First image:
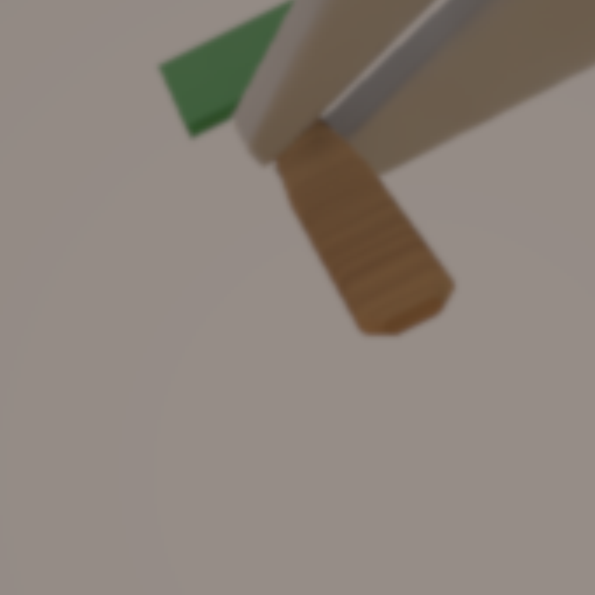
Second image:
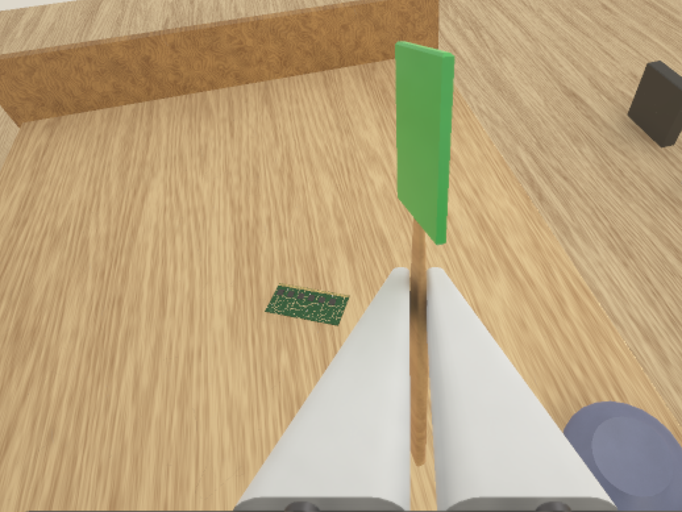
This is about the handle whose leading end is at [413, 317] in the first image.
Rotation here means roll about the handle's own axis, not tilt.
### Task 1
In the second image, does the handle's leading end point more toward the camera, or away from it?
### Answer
away

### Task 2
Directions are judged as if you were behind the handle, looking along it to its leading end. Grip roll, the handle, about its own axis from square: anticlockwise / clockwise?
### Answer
anticlockwise

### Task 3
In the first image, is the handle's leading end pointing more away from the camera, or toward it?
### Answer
toward
